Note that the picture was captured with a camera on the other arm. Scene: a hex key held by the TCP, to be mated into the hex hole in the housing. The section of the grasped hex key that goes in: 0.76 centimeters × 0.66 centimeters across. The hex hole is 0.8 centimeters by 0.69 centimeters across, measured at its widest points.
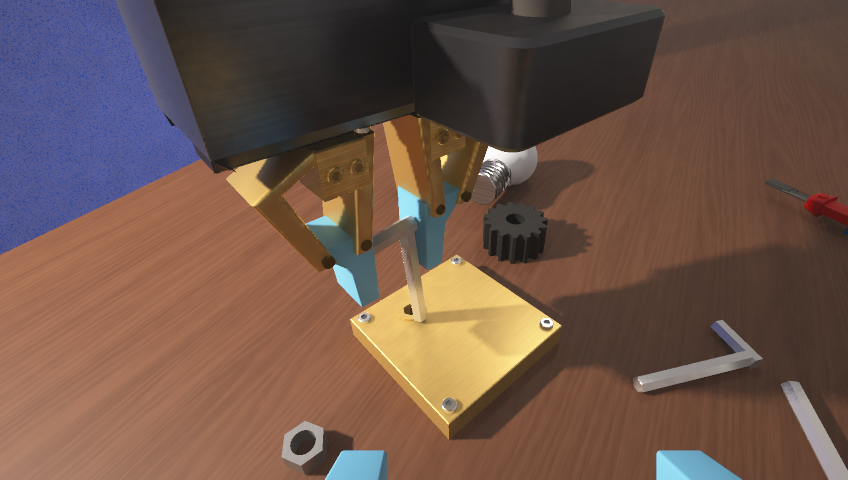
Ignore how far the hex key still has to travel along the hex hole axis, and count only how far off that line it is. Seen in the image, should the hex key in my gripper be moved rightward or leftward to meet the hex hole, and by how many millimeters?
Leftward, 4 mm
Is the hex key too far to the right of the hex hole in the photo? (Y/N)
Y
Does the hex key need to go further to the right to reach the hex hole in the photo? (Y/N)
N
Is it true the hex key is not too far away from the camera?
Yes
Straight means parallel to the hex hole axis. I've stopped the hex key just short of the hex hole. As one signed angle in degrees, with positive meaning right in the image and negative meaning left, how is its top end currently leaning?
-3°
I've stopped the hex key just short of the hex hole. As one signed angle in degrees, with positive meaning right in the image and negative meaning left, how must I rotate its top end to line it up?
3°
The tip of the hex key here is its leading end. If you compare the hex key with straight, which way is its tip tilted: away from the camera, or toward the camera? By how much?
Away from the camera, 2 degrees
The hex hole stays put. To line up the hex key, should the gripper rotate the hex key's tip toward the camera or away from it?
Rotate the tip 2° toward the camera.
